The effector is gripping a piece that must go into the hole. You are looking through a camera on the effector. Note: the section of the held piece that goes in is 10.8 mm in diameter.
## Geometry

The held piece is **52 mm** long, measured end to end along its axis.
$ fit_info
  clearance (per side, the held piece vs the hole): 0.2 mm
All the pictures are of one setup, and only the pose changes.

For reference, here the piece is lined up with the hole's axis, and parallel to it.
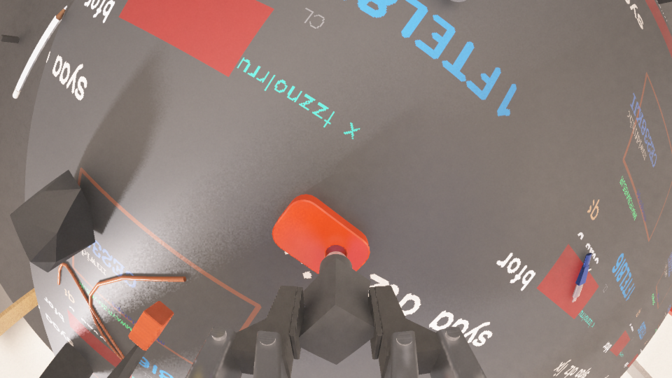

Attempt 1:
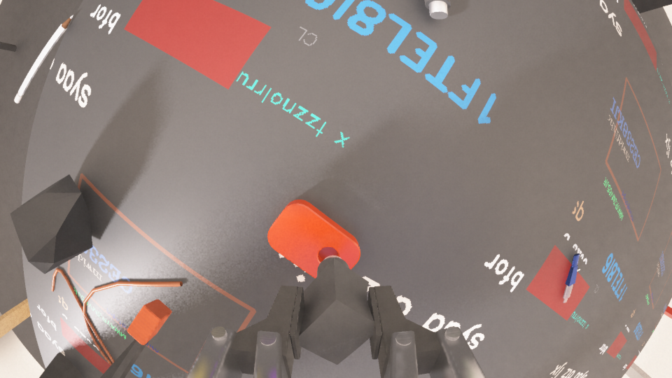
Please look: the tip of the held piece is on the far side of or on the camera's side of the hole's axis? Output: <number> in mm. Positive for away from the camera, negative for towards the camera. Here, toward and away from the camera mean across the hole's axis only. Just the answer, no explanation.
-0.8
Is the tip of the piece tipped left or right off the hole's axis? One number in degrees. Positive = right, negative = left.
0
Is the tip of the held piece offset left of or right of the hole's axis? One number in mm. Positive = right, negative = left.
2.3
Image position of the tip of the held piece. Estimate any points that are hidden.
(333, 264)
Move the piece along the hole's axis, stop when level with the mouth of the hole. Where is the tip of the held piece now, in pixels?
(332, 255)

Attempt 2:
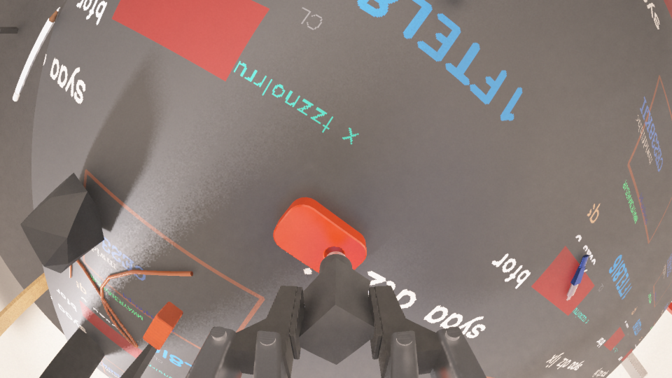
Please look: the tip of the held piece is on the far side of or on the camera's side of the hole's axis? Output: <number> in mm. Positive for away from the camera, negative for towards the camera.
-4.4
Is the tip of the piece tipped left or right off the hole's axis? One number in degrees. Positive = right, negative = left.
-1
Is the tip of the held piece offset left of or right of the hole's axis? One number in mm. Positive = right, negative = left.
1.0
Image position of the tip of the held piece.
(335, 260)
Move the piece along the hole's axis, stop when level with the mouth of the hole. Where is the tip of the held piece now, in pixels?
(336, 248)

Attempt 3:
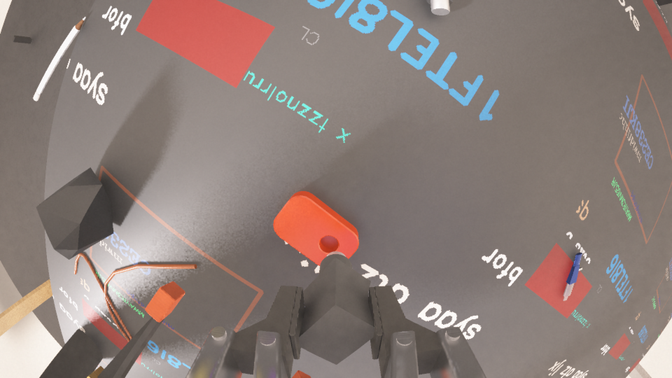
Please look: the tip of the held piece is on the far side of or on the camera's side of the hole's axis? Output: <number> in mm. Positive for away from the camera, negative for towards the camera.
-3.6
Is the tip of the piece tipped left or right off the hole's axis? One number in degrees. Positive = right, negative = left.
-2
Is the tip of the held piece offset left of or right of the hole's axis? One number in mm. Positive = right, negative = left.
4.7
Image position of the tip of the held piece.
(335, 260)
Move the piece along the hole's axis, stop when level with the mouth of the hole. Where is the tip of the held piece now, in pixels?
(337, 240)

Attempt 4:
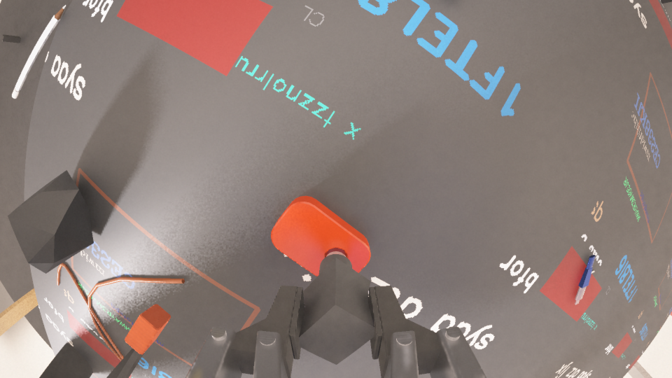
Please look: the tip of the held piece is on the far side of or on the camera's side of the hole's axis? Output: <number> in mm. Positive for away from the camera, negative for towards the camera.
0.0
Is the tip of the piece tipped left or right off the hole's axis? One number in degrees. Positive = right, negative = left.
0
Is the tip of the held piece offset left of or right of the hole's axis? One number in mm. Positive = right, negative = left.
0.0
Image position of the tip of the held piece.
(335, 260)
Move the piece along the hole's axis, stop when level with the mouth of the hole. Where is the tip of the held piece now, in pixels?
(336, 258)

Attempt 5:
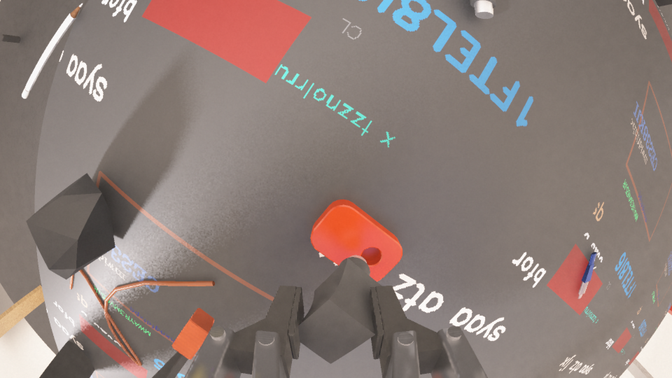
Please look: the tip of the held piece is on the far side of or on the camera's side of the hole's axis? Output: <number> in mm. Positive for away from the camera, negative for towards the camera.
-4.2
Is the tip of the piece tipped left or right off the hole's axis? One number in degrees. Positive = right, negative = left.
12
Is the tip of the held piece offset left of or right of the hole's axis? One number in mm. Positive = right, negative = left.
-8.2
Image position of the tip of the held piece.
(356, 264)
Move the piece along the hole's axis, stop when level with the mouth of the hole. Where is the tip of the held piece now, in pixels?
(354, 253)

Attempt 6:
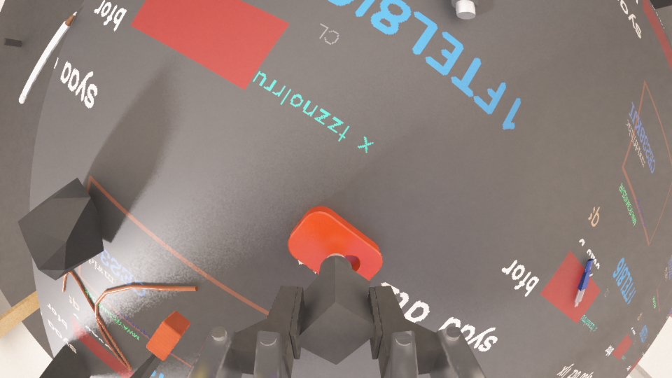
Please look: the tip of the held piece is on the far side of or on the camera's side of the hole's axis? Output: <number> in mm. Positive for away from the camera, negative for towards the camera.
-5.7
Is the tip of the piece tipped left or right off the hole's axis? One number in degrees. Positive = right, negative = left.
0
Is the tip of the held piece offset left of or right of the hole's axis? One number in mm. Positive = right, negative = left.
-7.0
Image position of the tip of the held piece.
(335, 262)
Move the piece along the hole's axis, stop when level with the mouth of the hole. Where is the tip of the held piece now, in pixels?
(335, 255)

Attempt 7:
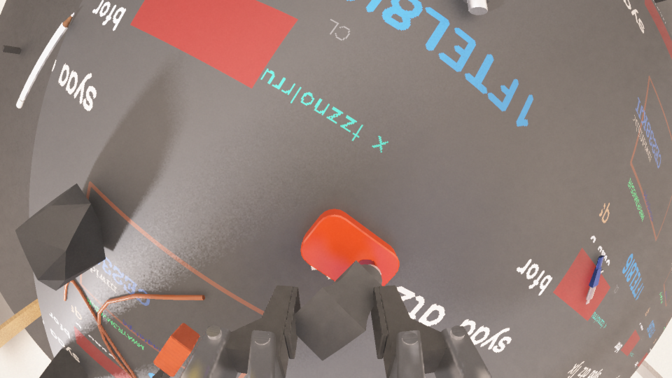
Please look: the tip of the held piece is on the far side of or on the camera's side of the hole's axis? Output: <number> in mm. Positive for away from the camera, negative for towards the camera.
0.7
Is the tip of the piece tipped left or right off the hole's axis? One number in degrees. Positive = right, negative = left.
21
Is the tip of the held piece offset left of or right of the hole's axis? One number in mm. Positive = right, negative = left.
1.9
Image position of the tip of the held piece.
(370, 274)
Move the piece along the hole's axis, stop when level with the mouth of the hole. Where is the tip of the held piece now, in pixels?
(369, 269)
